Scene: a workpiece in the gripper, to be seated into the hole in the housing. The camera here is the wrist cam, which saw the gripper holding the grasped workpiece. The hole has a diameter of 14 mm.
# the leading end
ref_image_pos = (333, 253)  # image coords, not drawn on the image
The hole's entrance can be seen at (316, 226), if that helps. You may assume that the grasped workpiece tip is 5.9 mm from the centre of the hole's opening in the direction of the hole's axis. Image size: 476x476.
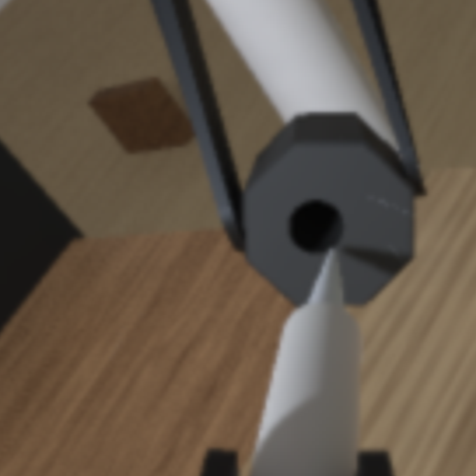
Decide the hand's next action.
Tilt the workpiece's back end 3 degrees right, pivoting on its leading end. Shift the workpiece 4.2 mm left and 5.1 mm toward the top of the picture. Then guide it straight in.
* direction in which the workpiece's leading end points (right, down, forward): [0.06, -0.22, 0.97]
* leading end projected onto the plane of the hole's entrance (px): (332, 246)
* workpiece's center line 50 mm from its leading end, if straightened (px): (336, 321)
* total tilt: 3 degrees
